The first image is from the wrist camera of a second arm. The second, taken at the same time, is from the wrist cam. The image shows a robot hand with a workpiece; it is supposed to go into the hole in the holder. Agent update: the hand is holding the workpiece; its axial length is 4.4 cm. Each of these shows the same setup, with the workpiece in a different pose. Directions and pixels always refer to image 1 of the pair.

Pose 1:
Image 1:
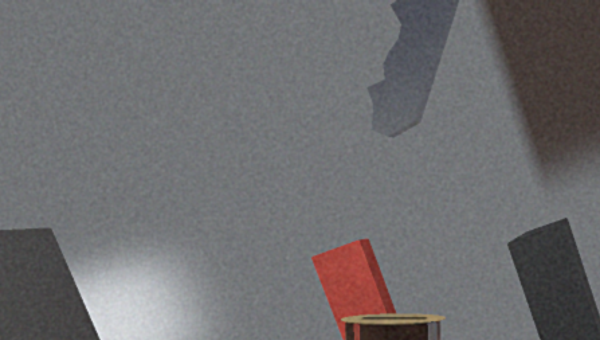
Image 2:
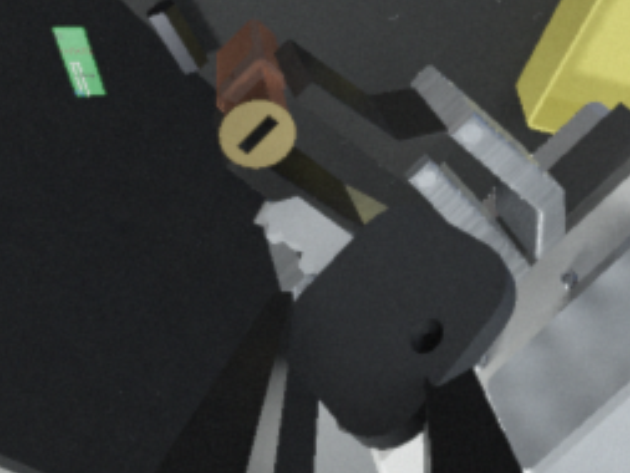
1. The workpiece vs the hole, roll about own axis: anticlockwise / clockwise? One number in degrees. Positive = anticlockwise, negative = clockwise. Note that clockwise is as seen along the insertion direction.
-12
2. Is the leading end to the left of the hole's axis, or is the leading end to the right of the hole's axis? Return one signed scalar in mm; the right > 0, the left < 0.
-1.0
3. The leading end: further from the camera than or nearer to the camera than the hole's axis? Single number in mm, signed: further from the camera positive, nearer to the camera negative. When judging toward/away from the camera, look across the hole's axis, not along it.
-1.8
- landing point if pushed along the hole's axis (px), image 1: (386, 320)
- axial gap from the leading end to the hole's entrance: 24.1 mm

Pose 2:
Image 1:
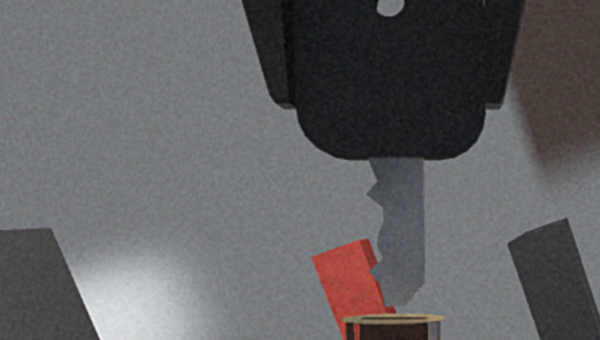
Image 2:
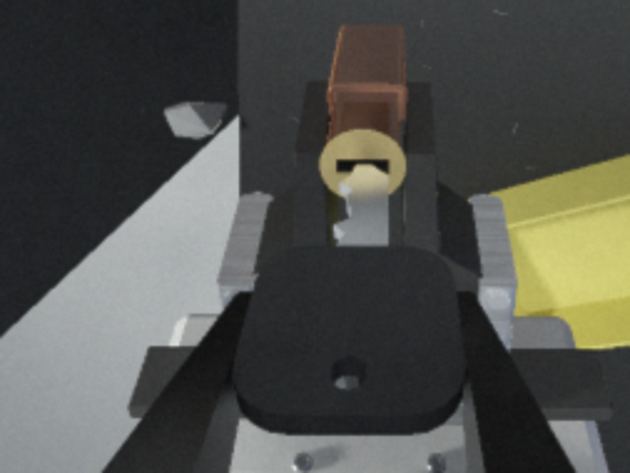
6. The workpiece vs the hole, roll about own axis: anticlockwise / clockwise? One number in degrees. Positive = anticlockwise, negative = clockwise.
0
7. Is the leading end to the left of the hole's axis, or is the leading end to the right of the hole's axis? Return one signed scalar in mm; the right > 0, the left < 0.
0.2
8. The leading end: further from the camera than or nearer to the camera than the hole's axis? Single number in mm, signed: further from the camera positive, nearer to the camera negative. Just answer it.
0.3
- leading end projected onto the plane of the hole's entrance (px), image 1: (395, 318)
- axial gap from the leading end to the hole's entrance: 1.7 mm

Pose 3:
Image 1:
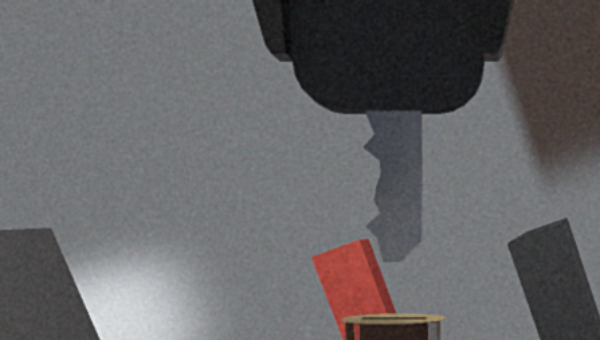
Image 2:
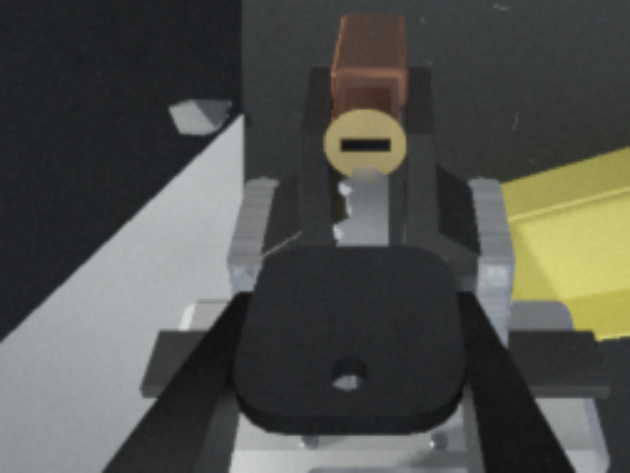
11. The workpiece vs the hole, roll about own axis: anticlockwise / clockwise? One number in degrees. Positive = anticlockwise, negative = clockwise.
0
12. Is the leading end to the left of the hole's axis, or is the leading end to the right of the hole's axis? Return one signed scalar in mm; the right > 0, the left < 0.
0.0
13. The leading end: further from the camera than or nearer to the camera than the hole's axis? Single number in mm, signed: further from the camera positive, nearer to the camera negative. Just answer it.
0.0
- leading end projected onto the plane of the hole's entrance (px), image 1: (394, 318)
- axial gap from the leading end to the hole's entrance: 7.7 mm
